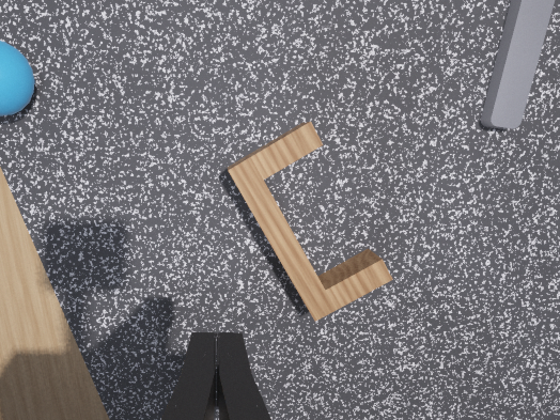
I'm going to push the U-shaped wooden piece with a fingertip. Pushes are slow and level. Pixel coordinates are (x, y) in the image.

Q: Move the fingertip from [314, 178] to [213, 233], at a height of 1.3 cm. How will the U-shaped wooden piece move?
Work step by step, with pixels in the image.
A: In the image, it goes mostly left.
The center of mass is at [297, 229].
The push's line passes above the center of mass.
Pushing left, above the center of mass, turns it counterclockwise.
Answer: It slides, and turns counterclockwise by about 40° (seen from above).
